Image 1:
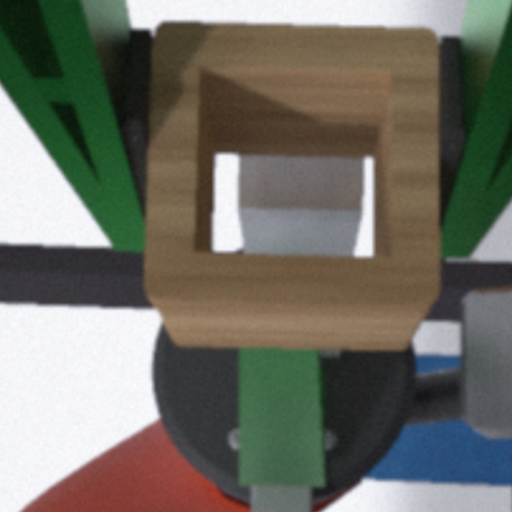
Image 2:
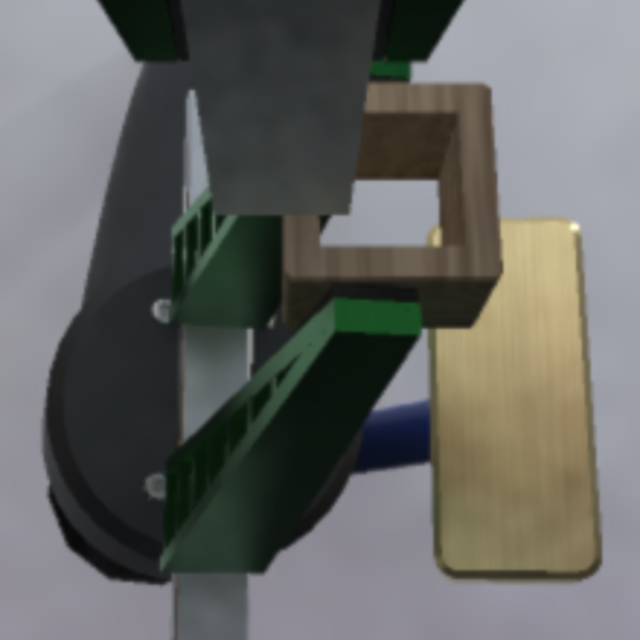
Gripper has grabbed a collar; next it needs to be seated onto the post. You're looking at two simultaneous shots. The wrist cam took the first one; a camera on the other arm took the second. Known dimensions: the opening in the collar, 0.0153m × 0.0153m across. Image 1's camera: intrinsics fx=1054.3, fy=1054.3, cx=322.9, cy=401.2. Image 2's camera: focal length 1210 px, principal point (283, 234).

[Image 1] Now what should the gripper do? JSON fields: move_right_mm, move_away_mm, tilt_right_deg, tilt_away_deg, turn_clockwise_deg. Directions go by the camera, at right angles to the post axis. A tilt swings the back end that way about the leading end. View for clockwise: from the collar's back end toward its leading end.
{"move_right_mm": 0.6, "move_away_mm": 11.6, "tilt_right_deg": 0, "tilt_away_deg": 0, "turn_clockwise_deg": 0}
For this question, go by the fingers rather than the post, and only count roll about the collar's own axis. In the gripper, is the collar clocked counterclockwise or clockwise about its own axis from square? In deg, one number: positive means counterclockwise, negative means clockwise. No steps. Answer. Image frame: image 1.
0
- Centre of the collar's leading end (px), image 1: (293, 232)
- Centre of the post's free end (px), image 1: (301, 148)
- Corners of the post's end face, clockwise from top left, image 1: (239, 86), (365, 90), (364, 210), (236, 208)
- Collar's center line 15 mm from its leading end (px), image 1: (294, 178)
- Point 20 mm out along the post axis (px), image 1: (304, 61)
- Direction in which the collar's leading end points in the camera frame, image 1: [-0.03, 0.14, 0.99]
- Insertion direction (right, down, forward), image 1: [-0.03, 0.14, 0.99]
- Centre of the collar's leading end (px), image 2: (390, 177)
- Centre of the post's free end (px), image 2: (281, 153)
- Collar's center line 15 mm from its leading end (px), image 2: (380, 226)
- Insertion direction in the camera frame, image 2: [0.00, -0.34, -0.94]
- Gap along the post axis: 7.9 mm
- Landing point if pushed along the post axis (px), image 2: (397, 147)
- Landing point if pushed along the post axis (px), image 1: (293, 255)
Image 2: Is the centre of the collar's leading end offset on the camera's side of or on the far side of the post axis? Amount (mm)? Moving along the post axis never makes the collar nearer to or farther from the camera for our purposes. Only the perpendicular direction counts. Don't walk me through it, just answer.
Far side, 2.0 mm
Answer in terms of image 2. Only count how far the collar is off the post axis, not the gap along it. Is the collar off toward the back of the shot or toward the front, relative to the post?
Toward the back
